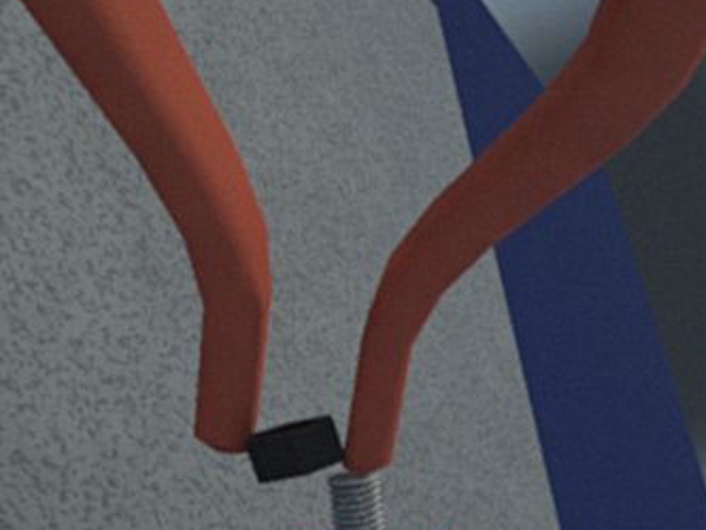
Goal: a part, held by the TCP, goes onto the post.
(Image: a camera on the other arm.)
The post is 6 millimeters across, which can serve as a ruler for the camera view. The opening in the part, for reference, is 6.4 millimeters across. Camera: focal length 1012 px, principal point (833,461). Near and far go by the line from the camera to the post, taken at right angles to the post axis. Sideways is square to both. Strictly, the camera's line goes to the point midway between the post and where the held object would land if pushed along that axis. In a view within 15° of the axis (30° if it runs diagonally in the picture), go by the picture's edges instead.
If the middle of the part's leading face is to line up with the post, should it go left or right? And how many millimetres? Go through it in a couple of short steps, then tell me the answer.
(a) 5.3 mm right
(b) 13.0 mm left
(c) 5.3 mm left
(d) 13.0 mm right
Leading end at (302,468), post at (352,475)
Gap along the axis ≈ 1.6 mm
Pushed straight on, it lands at (304,481)
Its miss has a component of 48.6 px left
Scale that way ≈ 9.23 px/mm
Offset = 48.6 / 9.23 = 5.3 mm
=> a
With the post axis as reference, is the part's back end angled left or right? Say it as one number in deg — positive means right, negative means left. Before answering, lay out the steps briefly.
Leading end at (302,468)
10 mm back along its center line: (274,388)
If it were straight, that would be at (292,385)
The difference has a component of 17.9 px left
At about 9.72 px/mm, that's 17.9 / 9.72 = 1.8 mm
Its back end leans asin(1.8 / 10) = 10° that way, so its leading end points right
=> -10
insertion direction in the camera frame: [0.01, 0.97, 0.23]
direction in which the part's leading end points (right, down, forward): [0.18, 0.94, 0.28]
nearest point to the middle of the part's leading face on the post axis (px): (351,462)
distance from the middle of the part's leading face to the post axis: 5.3 mm
